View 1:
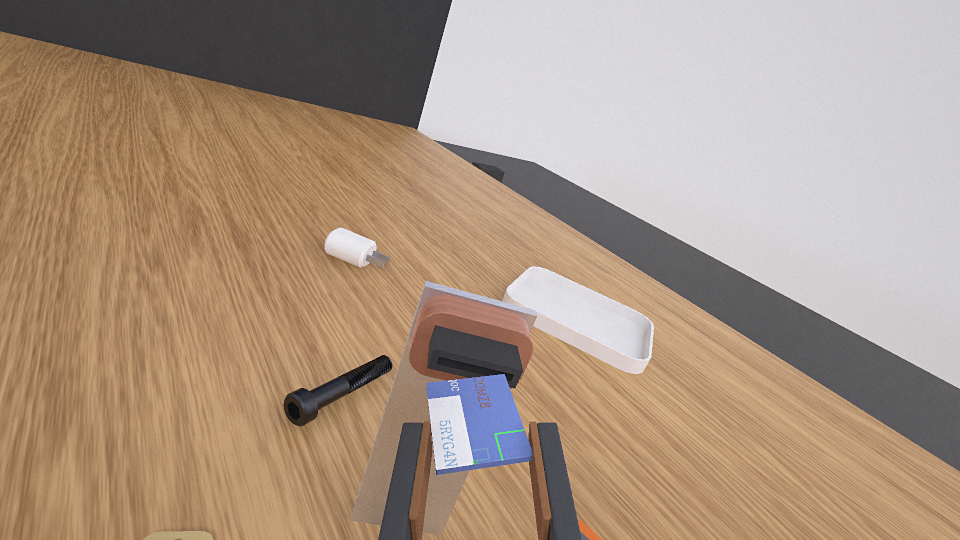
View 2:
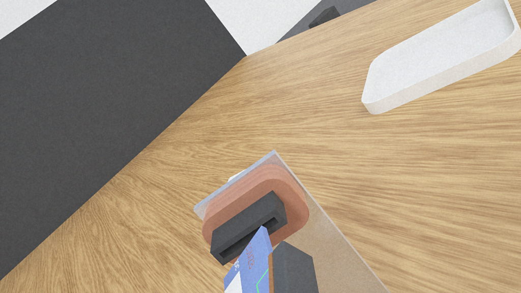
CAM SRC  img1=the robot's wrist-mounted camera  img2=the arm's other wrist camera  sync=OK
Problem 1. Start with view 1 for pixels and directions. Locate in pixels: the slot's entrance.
(475, 369)
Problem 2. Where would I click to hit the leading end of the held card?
(465, 380)
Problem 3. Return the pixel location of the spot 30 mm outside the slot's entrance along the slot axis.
(481, 441)
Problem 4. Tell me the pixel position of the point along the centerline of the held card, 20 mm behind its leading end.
(477, 429)
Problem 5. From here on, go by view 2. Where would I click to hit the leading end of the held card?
(244, 253)
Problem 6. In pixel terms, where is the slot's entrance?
(248, 238)
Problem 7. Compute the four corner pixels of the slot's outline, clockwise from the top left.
(218, 253), (274, 216), (278, 222), (223, 258)
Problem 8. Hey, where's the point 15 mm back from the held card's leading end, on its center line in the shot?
(249, 279)
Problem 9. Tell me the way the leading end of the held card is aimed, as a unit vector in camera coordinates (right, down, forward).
[-0.12, -0.28, 0.95]
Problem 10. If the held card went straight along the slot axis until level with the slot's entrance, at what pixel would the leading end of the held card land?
(244, 245)
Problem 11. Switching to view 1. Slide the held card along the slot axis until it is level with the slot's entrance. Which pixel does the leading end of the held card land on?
(465, 371)
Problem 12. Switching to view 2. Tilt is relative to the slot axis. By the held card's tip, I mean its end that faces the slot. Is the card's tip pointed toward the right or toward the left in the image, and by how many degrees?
Toward the left, 4.7°
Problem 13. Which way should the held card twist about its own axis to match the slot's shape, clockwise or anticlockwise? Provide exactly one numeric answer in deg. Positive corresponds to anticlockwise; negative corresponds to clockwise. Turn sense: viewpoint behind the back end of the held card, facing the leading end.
-18.5
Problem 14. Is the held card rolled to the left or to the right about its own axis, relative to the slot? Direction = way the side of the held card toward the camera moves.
Left
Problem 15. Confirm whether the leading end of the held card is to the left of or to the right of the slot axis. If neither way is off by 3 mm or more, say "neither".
neither
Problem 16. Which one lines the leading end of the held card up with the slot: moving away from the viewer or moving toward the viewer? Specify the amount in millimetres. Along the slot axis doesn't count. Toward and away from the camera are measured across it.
3 mm toward
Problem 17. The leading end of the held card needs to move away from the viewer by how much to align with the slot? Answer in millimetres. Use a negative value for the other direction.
-3
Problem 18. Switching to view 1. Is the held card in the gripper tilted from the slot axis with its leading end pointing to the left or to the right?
Left
